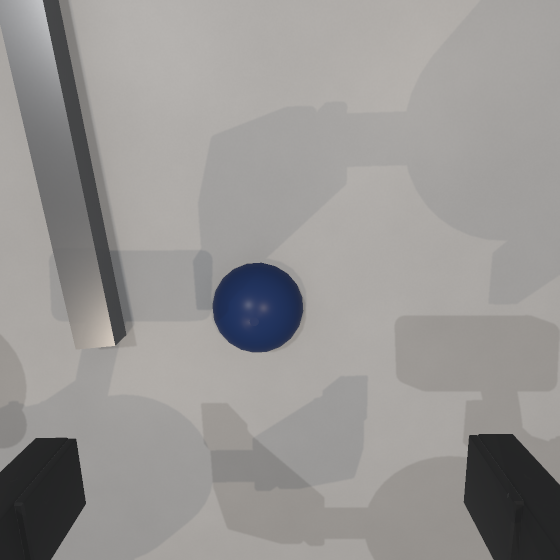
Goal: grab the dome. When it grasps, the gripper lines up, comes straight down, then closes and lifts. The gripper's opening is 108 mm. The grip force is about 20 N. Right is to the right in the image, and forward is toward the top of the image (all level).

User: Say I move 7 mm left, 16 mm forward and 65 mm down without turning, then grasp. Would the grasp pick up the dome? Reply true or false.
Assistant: false
